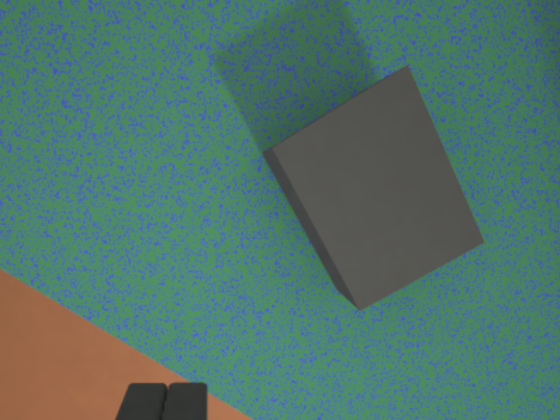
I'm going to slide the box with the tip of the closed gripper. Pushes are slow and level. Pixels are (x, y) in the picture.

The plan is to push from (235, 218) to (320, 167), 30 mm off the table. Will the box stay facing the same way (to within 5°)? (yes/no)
no
